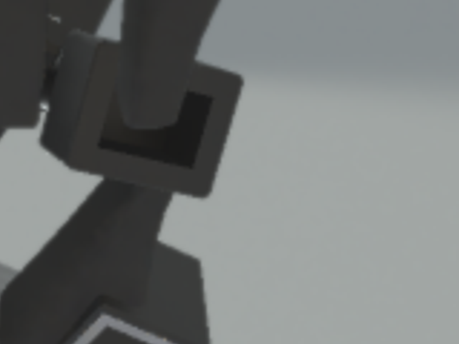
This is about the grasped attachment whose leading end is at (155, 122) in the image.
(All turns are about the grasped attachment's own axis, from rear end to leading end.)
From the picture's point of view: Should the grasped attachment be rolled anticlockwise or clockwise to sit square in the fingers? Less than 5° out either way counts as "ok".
Clockwise
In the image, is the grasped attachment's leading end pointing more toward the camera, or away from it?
Toward
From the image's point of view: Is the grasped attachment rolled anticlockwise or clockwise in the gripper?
Anticlockwise
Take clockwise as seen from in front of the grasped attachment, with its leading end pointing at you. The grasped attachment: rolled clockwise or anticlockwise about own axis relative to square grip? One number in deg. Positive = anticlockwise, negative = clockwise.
+12.2
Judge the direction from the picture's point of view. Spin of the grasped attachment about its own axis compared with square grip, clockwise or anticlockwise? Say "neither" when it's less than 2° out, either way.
Anticlockwise
